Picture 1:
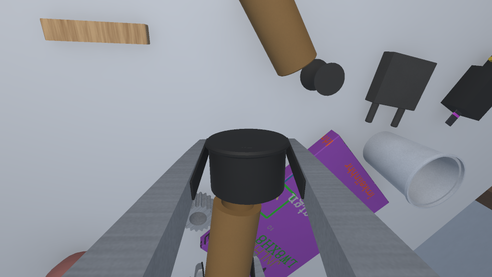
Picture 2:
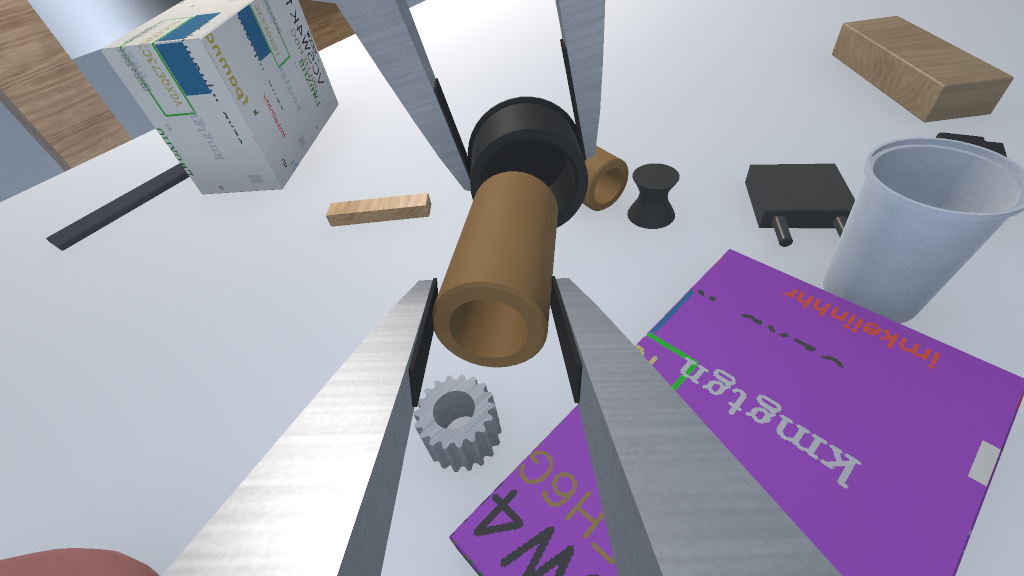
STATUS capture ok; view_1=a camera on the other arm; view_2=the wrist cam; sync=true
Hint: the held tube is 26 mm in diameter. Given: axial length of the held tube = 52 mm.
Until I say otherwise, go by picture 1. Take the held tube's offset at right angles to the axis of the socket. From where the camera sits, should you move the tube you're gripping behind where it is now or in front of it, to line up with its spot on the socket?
In front

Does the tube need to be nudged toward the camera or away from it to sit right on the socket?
Toward it

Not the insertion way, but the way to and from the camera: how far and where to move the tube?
0.9 mm closer to the camera

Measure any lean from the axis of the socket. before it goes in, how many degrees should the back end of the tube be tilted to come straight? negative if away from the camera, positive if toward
-3°

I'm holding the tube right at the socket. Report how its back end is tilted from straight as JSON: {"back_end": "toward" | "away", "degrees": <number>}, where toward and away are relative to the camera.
{"back_end": "toward", "degrees": 3}

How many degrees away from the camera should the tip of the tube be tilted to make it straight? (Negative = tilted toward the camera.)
-3°

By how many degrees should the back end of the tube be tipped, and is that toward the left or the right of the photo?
9°, toward the right.

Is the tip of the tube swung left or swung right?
It's swung right.

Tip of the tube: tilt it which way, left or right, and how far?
9° to the left

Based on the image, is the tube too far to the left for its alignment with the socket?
Yes

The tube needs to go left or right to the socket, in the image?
Right

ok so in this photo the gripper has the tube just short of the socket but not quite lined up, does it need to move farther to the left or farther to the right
farther to the right
